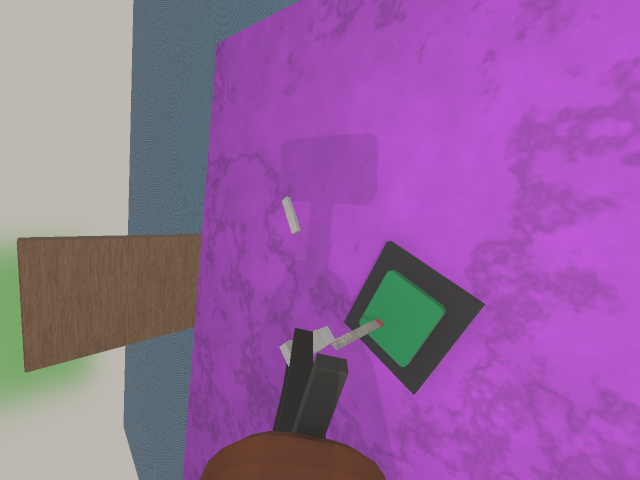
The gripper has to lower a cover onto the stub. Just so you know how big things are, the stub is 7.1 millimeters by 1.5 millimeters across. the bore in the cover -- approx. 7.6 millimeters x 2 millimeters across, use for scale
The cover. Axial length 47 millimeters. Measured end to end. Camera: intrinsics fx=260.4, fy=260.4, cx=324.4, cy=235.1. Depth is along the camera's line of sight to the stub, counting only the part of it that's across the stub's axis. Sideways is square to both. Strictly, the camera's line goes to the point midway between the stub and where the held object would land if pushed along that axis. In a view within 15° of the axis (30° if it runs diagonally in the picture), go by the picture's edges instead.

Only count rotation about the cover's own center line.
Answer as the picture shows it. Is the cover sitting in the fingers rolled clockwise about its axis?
yes

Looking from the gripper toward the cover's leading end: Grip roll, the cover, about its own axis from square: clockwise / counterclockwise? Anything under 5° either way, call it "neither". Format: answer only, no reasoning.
clockwise

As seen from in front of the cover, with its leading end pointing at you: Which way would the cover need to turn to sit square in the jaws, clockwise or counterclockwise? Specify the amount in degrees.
29° clockwise

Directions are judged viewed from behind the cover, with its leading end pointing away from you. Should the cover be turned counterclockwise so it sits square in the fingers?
yes
